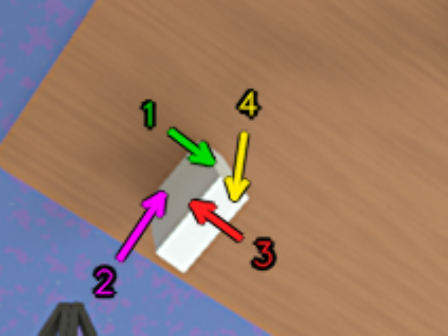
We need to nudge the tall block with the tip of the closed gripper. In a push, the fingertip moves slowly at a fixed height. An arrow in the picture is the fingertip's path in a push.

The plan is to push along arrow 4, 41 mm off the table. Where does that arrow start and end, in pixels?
From (244, 134) to (234, 197)

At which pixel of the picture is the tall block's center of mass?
(192, 200)

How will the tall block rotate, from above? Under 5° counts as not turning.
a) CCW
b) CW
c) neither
b
